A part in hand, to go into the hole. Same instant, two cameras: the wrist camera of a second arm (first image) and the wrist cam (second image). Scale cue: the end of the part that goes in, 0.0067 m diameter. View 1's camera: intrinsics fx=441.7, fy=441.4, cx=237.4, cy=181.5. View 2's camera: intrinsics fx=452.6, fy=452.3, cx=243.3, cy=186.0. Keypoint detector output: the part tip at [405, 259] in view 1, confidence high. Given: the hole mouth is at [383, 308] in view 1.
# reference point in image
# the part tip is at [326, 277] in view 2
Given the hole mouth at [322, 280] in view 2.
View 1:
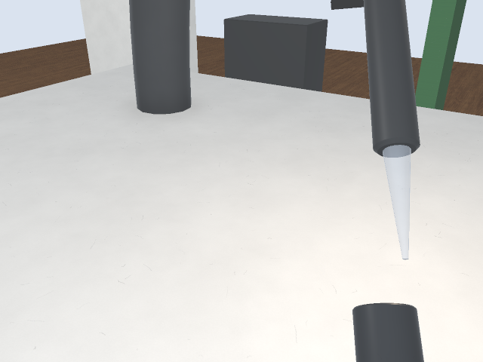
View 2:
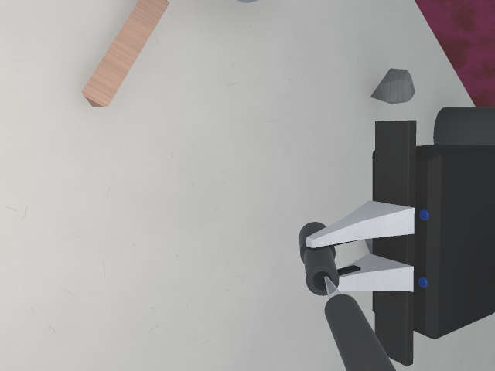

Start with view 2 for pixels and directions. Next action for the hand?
Swing the part's tail end 6 degrees to the left, pivoting on its tip. Move the part 1.6 mm to the left and 5.7 mm away from the viewer. Then push it straight in.
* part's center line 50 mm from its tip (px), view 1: [390, 72]
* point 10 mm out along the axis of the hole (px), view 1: [379, 263]
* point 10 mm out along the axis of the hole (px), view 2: [324, 291]
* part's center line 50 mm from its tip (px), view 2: [358, 345]
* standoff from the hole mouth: 11.1 mm
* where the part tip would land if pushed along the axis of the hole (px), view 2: [324, 267]
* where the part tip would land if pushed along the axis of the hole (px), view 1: [412, 308]
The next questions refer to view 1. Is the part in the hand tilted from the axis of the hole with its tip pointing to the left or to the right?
left
